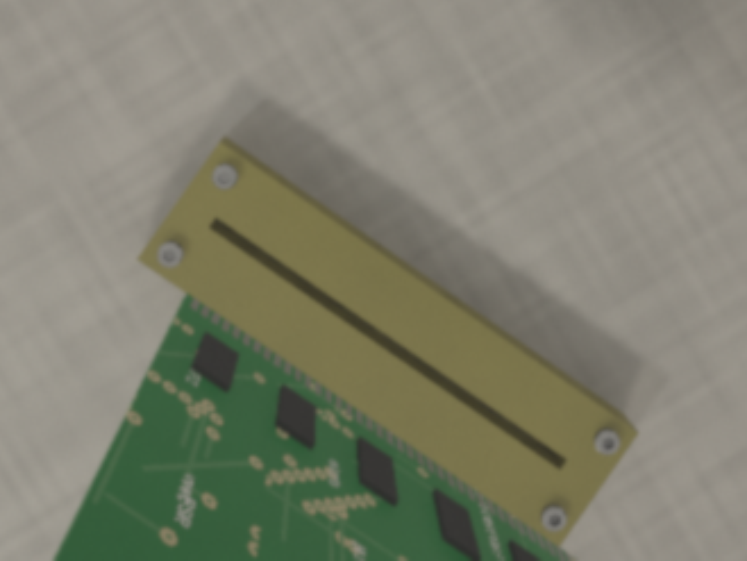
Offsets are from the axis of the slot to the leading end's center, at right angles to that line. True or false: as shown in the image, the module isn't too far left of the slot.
True
